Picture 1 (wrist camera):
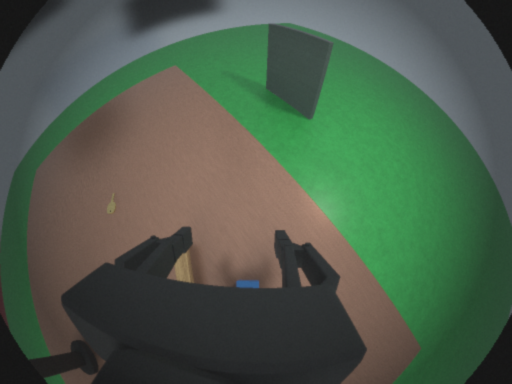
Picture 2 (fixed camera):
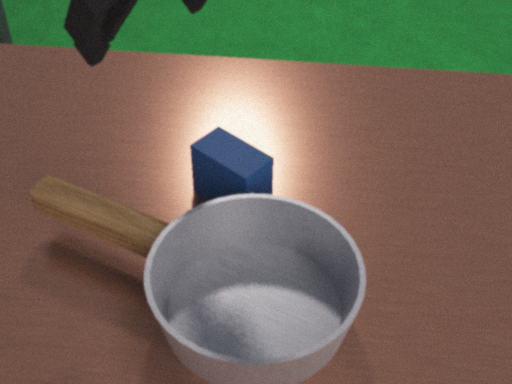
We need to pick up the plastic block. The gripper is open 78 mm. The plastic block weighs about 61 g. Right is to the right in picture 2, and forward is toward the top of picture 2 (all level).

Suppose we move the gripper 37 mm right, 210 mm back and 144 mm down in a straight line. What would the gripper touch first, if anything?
The pan
